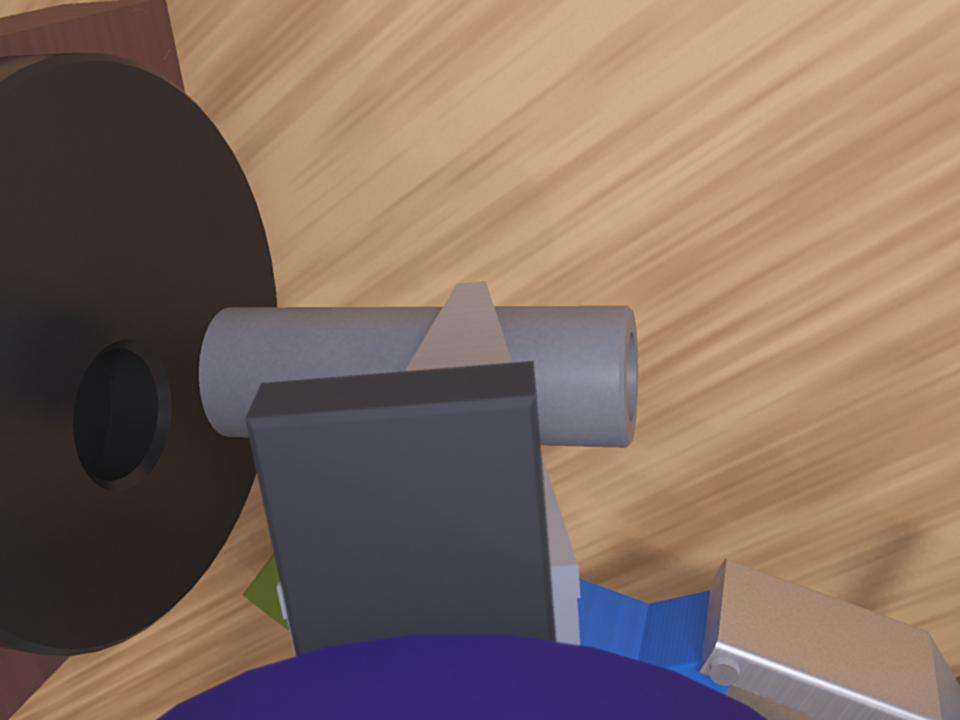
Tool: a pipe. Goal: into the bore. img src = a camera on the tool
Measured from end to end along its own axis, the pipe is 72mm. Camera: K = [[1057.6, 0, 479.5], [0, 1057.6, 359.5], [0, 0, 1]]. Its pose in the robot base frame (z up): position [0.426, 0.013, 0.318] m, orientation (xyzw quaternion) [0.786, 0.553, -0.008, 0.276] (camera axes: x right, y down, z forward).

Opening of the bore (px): x=125, y=415
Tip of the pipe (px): x=231, y=372
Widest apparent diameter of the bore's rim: 133 px
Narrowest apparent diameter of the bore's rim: 84 px
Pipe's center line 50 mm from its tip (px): x=502, y=375
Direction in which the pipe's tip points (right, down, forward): [-0.97, -0.01, 0.25]
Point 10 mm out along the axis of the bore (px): x=172, y=419
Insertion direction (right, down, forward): [-0.94, -0.05, 0.33]
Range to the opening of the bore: 20.2 cm
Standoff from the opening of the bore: 18.2 mm
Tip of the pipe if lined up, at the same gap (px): x=212, y=422
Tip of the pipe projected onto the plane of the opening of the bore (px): x=146, y=366
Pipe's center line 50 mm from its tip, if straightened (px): x=495, y=389
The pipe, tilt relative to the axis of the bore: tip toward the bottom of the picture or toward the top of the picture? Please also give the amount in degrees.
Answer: Down, 2.9 degrees
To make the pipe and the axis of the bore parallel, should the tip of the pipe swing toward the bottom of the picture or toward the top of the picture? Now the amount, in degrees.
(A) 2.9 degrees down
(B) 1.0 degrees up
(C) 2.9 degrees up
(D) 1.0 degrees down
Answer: C
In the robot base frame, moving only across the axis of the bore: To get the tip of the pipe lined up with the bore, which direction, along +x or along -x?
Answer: +x
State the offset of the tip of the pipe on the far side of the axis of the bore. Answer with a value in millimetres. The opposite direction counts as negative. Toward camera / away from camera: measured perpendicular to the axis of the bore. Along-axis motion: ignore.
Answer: 4.7
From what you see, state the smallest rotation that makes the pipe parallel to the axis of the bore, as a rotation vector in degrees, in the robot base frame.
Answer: [5, -2, 0]
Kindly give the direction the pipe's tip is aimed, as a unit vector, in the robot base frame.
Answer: [-0.31, -0.95, 0.10]
